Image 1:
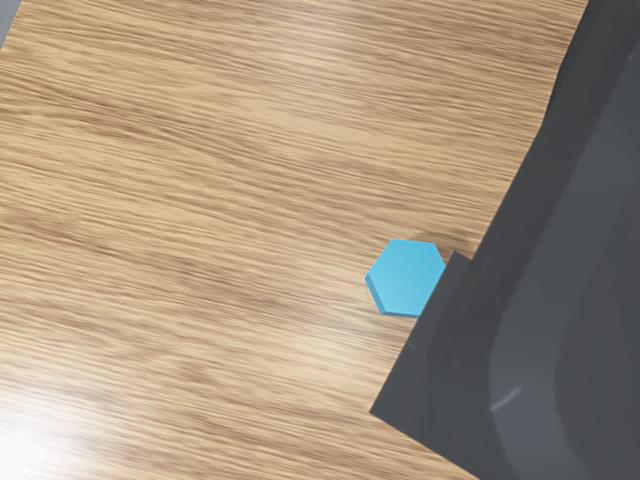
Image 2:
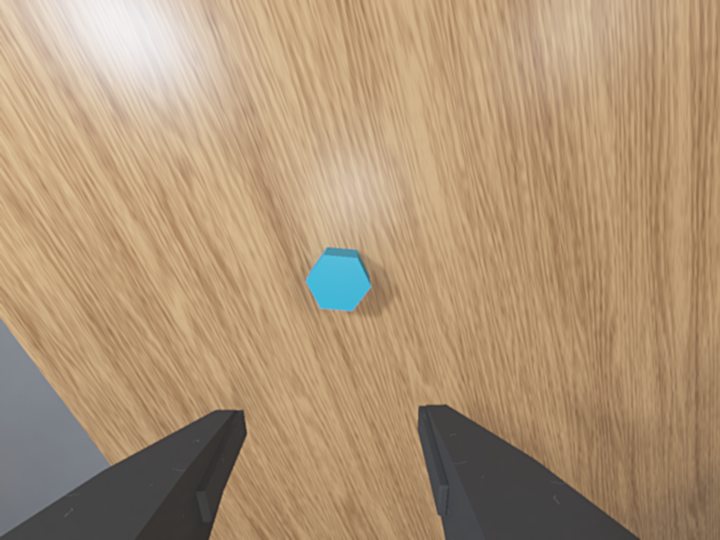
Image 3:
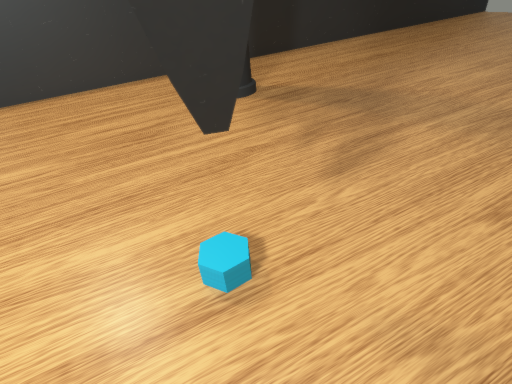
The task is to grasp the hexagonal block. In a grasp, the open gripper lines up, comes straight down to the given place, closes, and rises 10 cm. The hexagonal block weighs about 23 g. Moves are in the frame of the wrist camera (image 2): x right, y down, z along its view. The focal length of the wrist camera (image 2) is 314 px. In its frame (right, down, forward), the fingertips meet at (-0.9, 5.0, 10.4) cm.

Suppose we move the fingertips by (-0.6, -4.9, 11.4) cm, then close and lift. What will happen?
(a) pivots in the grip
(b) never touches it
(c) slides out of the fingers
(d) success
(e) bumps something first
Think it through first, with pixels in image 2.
Open fingertips: (296, 272) and (378, 270)
Their height above the table: 0.4 cm
Way in: clear.
The fingers overlap it by 1.8 cm from their tips.
Width at the pads: 4.1 cm
Once gripped, the pads press on it about 10° from head-on.
Weight: about 23 g
Center of mass: (339, 278), 0.3 cm horizontally from the middle of where it's gripped
The pads can hold that.
Answer: d

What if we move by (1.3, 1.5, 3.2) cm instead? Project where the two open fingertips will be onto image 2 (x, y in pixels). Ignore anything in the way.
(303, 420) and (434, 417)

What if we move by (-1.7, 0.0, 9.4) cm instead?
(272, 349) and (362, 347)

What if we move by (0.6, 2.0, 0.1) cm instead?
(266, 480) and (436, 476)
